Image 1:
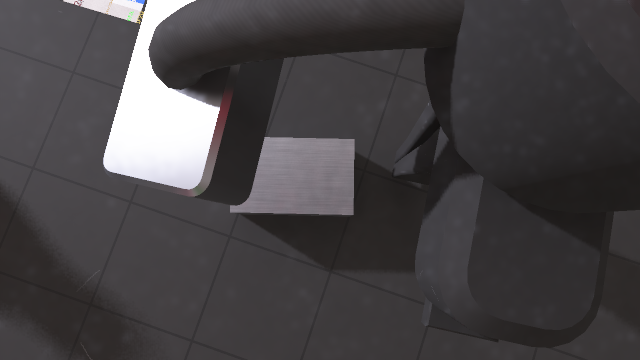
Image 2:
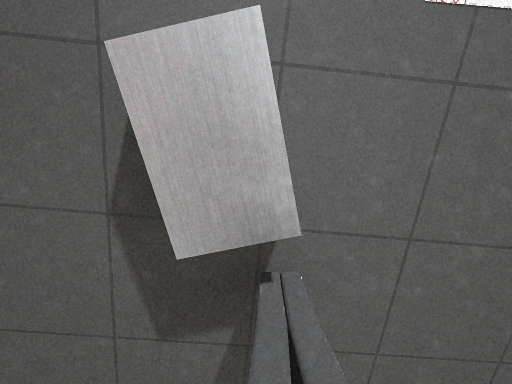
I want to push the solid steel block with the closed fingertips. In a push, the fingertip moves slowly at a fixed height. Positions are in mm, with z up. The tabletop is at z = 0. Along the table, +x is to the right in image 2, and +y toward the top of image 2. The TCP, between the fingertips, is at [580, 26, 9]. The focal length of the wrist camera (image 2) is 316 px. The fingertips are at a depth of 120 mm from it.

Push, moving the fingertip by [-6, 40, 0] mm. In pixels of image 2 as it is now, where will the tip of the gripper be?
[265, 195]

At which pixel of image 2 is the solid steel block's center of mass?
[217, 139]

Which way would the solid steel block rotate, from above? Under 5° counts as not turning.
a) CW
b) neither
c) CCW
c
